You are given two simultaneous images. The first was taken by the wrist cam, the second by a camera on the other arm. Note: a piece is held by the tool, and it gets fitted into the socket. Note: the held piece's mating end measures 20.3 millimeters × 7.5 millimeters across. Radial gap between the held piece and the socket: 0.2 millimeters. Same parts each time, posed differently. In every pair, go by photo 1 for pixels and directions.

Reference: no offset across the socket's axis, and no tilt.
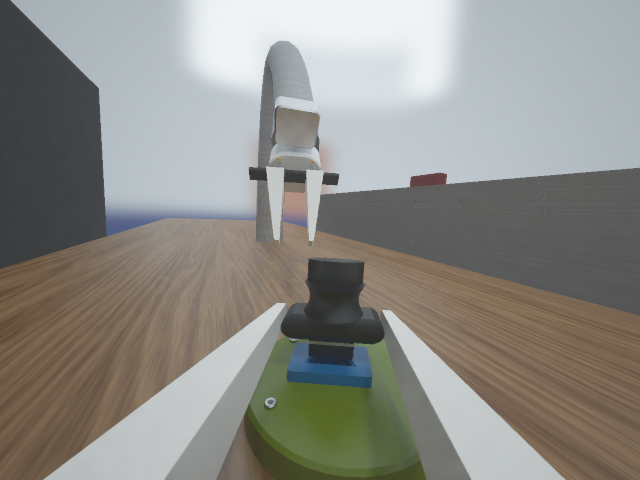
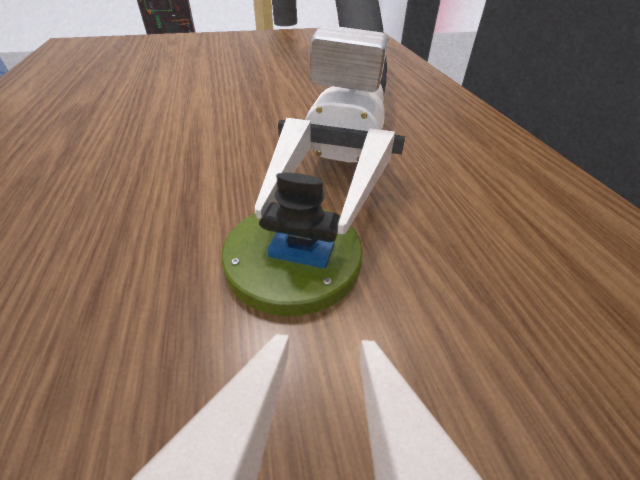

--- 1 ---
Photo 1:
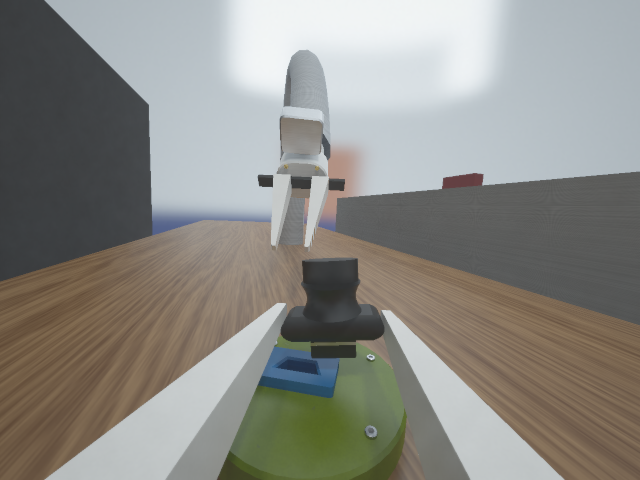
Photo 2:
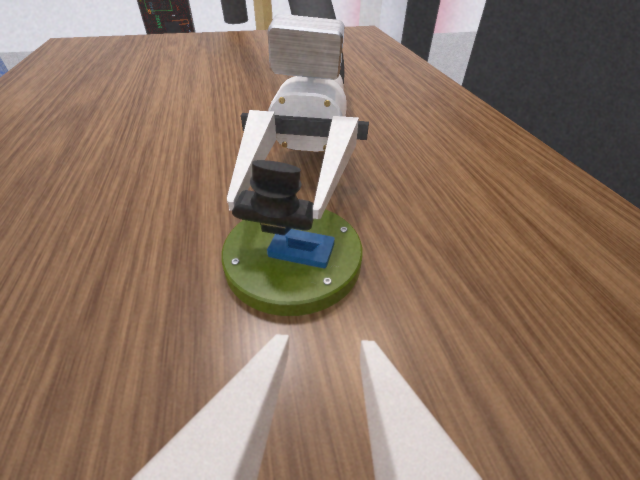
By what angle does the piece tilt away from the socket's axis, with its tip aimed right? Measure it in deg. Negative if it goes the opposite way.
5.8
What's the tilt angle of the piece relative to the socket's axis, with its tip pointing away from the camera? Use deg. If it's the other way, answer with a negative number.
-1.5
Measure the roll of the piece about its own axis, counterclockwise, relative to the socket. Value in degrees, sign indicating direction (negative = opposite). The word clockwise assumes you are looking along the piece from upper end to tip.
7.3
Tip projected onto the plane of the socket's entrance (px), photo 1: (333, 369)
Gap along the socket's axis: 8 mm

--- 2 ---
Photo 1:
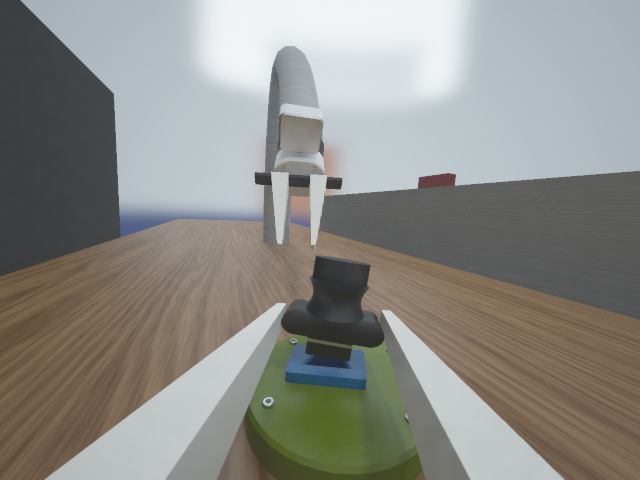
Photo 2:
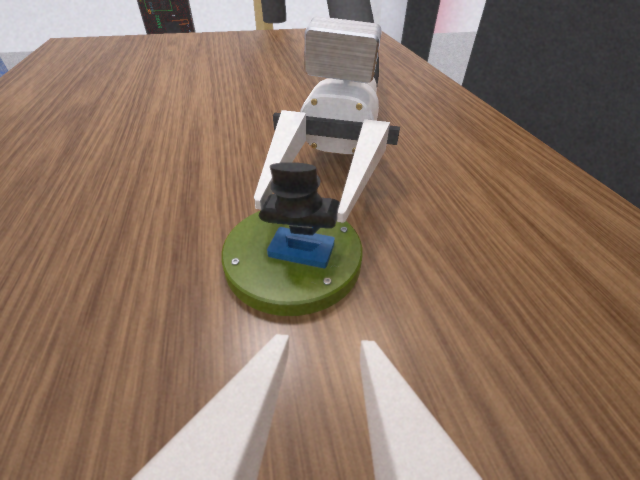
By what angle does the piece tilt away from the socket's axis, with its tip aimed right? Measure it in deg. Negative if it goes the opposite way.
-5.8
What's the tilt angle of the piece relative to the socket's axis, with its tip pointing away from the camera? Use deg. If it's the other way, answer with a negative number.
-2.2
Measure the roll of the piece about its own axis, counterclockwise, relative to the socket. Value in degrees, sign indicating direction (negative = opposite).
1.1
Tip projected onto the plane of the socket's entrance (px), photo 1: (326, 366)
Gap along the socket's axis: 7 mm

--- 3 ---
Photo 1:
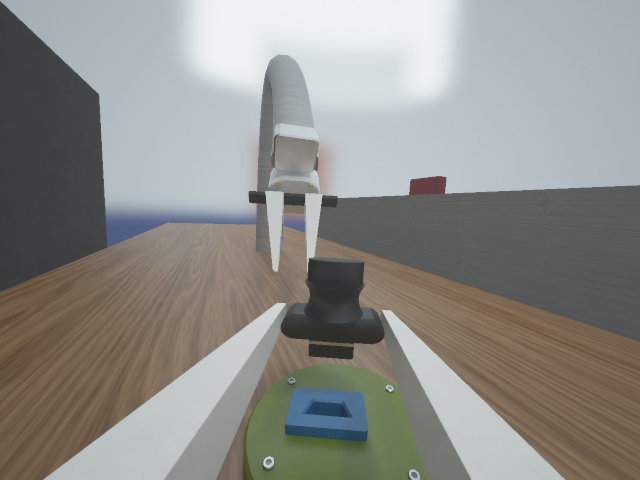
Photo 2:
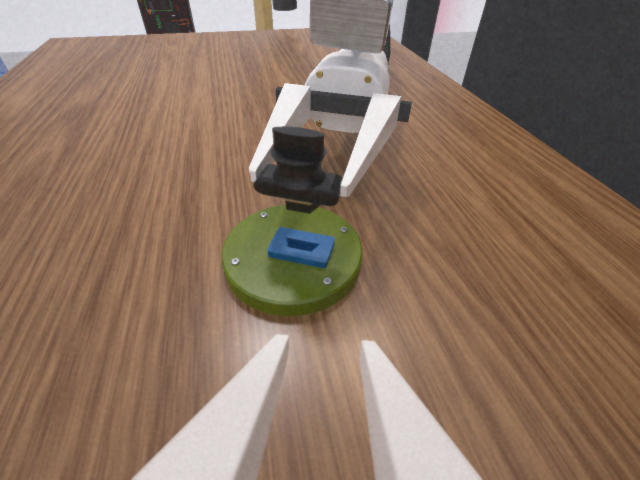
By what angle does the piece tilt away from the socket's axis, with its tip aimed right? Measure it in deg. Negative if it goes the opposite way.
0.0
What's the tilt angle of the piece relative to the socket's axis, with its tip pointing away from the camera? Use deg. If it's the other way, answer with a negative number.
-0.1
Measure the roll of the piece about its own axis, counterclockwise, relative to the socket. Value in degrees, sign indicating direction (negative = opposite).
0.0
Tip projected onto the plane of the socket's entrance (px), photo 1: (327, 407)
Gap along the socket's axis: 28 mm

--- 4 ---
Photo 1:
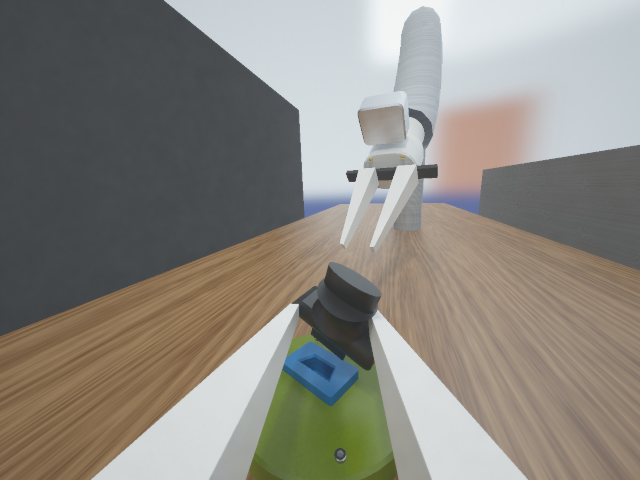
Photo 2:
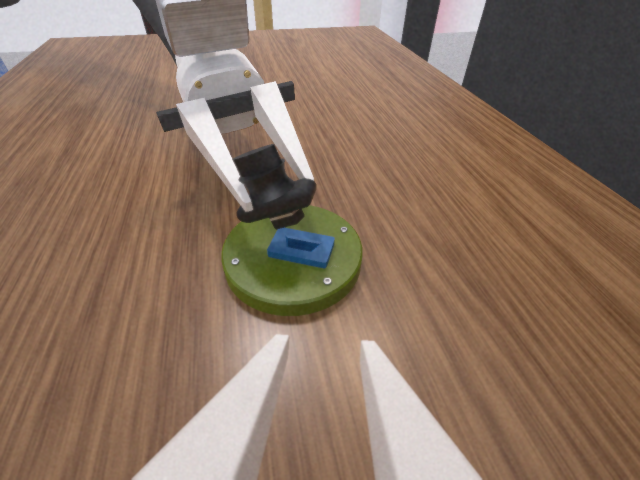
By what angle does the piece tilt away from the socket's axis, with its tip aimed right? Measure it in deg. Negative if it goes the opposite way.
-12.7
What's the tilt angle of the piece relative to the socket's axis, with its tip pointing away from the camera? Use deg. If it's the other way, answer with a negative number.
22.2
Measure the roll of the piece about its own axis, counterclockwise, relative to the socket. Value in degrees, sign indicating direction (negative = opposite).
7.4
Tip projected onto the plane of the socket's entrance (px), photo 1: (331, 369)
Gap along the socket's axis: 16 mm

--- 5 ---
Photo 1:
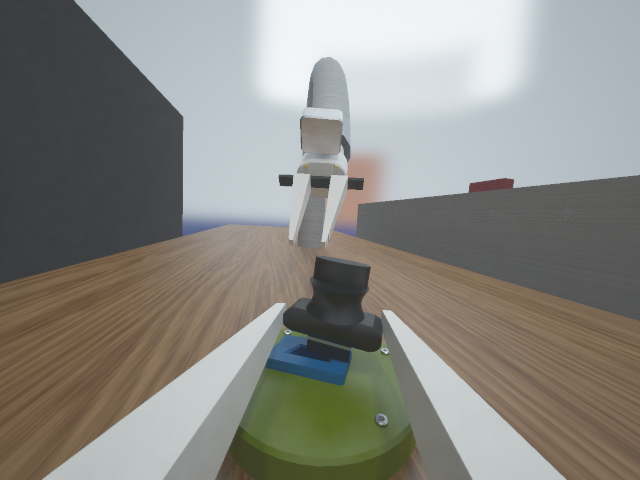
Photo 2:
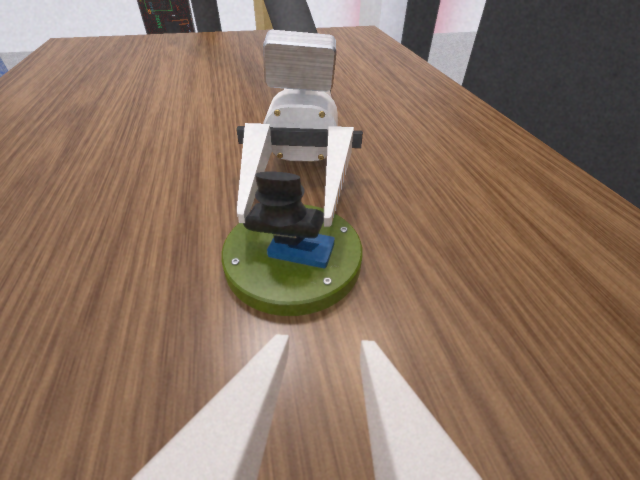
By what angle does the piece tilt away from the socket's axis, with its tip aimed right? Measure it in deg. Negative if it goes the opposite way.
-4.4
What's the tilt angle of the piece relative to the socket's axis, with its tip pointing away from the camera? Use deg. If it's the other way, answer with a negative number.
2.8
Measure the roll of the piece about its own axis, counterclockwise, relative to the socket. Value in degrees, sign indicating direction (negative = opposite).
0.0
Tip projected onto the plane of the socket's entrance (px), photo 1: (328, 354)
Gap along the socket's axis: 1 mm
